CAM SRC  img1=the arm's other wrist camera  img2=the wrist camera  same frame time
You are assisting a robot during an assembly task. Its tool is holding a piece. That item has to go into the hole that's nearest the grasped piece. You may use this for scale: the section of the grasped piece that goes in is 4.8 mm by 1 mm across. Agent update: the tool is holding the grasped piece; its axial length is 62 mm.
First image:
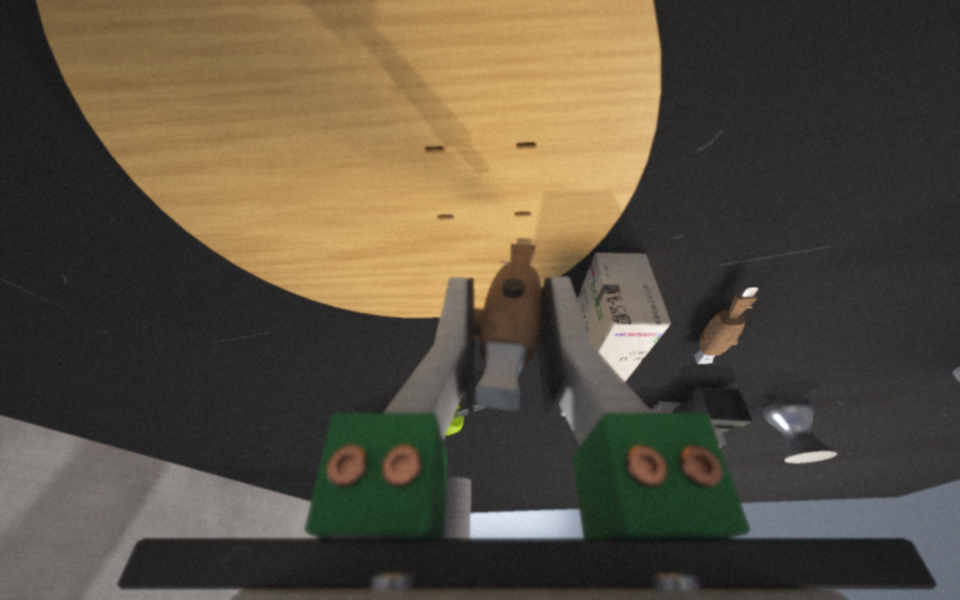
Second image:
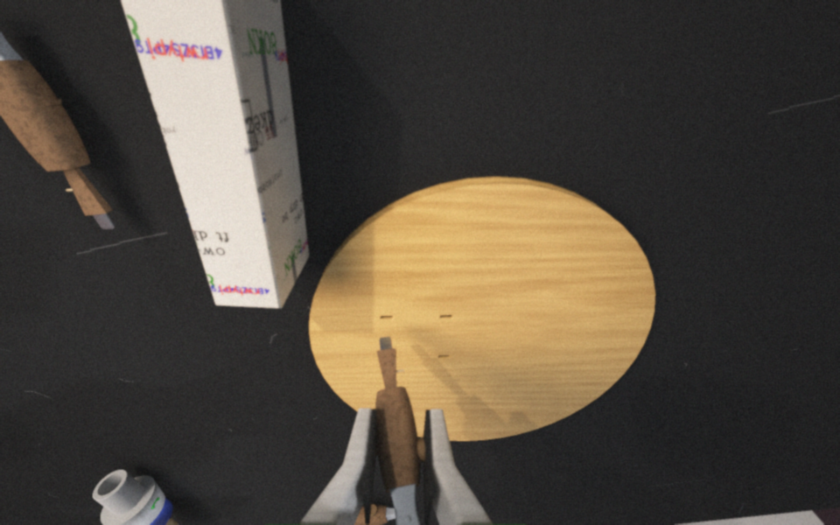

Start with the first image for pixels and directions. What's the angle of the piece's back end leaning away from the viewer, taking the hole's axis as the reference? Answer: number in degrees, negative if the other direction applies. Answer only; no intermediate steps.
-18
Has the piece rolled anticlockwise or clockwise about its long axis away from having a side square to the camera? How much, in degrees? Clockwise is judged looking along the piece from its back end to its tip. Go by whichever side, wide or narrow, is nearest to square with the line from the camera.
Anticlockwise, 6 degrees
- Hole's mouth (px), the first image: (522, 214)
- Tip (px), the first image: (524, 239)
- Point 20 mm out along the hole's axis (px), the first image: (526, 258)
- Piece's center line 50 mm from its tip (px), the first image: (505, 352)
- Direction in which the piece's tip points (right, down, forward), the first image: [0.17, -0.59, 0.79]
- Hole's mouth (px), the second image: (386, 317)
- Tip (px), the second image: (384, 337)
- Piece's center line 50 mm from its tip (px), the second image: (402, 485)
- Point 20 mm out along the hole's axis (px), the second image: (383, 353)
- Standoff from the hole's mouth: 12 mm
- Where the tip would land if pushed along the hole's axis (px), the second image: (386, 317)
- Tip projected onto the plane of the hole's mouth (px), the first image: (522, 214)
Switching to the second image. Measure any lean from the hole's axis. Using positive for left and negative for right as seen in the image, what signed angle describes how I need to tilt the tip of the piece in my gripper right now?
-11°
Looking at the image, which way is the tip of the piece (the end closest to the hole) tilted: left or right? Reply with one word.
left
